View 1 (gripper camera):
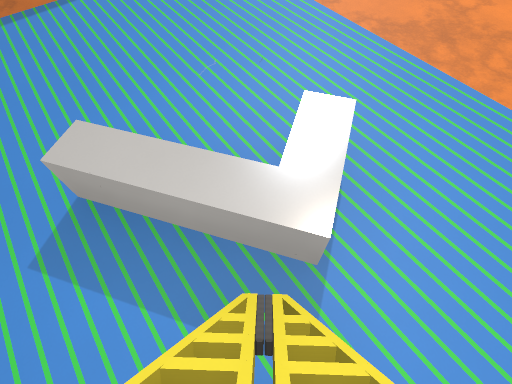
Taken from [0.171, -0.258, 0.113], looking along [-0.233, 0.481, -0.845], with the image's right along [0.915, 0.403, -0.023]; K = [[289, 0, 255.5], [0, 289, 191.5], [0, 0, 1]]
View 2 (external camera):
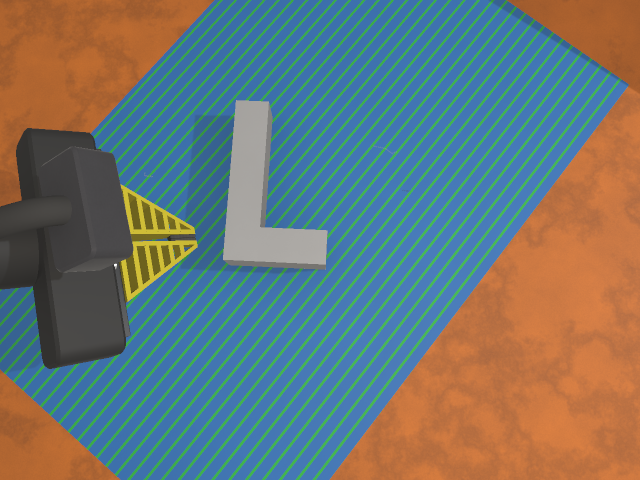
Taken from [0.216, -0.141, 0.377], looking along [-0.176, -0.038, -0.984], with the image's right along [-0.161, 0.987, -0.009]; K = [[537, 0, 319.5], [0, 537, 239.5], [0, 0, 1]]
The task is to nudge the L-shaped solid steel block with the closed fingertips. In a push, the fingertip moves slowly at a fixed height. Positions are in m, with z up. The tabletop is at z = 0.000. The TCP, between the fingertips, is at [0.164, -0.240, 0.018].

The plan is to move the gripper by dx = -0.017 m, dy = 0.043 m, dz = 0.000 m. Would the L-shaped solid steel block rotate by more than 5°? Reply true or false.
true
